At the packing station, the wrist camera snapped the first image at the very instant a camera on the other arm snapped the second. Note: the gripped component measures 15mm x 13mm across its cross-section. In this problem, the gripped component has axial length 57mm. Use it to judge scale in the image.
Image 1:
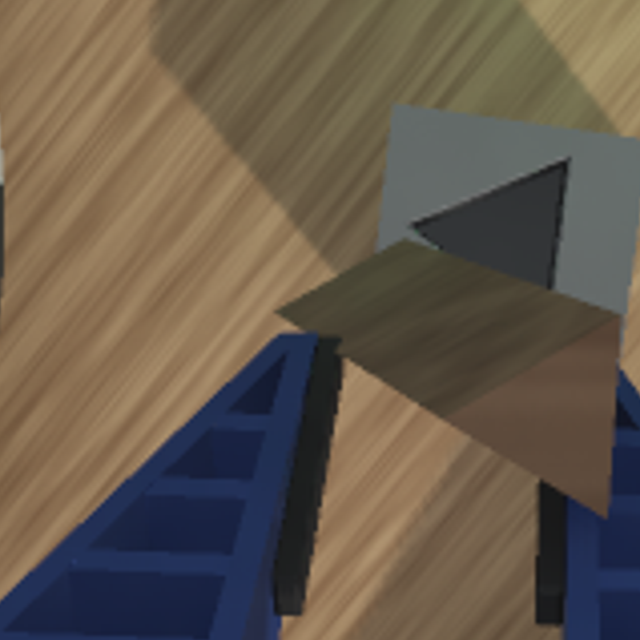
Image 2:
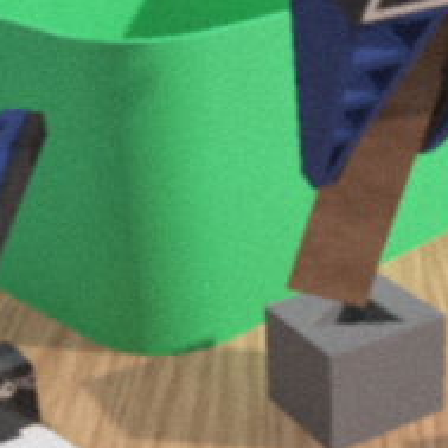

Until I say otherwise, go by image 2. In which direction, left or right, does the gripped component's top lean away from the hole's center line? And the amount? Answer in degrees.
18 degrees right
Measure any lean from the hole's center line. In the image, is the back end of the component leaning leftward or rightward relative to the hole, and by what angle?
Rightward, 18°
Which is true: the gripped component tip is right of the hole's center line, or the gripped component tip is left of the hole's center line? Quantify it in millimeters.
6.3 mm left
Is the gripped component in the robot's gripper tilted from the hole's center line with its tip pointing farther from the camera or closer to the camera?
closer
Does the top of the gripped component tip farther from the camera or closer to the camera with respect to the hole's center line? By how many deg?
8 degrees farther
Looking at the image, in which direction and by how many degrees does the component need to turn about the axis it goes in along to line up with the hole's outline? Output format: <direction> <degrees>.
clockwise 5
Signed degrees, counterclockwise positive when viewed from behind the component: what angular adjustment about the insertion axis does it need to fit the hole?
-5
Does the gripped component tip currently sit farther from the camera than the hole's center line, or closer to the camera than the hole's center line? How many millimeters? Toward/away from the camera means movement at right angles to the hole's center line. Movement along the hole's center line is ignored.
15.4 mm closer
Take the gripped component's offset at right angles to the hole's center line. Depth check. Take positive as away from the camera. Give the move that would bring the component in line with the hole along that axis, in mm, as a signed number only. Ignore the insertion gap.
+15.4
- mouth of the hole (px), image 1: (507, 238)
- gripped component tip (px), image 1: (359, 312)
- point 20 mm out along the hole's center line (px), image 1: (508, 234)
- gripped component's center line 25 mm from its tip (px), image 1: (431, 351)
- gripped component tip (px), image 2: (321, 289)
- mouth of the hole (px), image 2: (354, 310)
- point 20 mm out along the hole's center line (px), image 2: (354, 218)
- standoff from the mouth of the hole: 12.8 mm
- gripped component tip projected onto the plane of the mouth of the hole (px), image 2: (322, 350)
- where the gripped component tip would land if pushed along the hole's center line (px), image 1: (368, 309)
